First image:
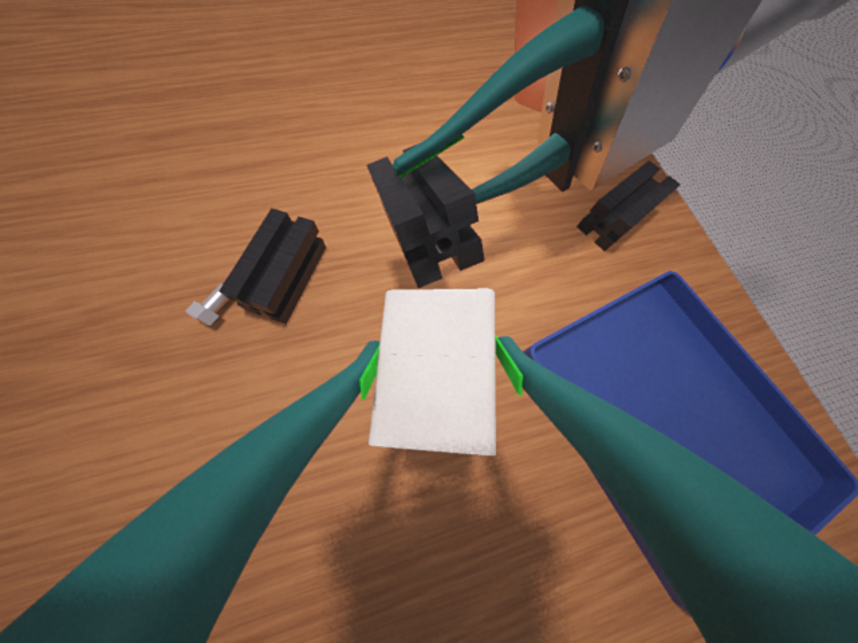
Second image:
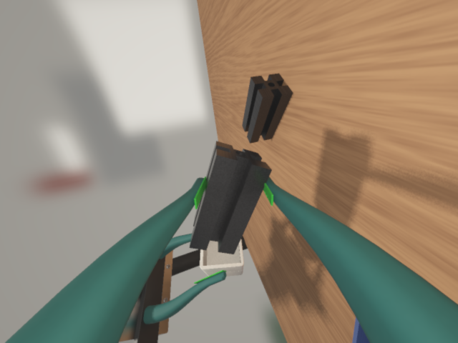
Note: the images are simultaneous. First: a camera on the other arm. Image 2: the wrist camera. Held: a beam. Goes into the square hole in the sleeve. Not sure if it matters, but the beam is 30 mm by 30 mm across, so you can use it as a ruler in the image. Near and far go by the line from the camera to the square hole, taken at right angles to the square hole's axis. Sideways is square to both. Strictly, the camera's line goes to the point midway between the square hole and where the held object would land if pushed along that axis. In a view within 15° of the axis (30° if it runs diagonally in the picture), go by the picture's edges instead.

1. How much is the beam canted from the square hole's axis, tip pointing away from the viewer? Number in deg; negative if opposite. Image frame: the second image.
-19
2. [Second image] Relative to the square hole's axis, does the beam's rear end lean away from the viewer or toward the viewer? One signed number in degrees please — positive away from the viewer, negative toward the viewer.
19
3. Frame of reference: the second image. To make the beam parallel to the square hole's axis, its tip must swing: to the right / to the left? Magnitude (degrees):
28° right
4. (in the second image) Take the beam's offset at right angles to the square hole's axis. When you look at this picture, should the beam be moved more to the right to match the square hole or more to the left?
right
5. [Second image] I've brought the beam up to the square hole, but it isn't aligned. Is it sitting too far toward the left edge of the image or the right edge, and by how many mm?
The left edge, 4.0 mm
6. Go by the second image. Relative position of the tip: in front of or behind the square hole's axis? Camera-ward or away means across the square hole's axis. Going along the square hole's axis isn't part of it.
Behind
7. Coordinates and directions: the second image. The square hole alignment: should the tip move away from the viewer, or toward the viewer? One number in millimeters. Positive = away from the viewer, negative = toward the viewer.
-2.0
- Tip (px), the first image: (443, 245)
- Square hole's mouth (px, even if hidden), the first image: (444, 308)
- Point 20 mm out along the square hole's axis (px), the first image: (446, 260)
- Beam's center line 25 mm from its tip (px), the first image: (425, 216)
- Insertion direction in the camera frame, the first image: [-0.06, 0.95, -0.31]
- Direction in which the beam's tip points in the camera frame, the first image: [0.29, 0.68, -0.67]
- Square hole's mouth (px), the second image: (221, 244)
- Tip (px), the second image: (212, 233)
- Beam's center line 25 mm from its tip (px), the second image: (222, 206)
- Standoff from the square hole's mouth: 23.9 mm
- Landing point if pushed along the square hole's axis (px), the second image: (216, 243)
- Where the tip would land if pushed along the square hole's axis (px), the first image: (440, 304)
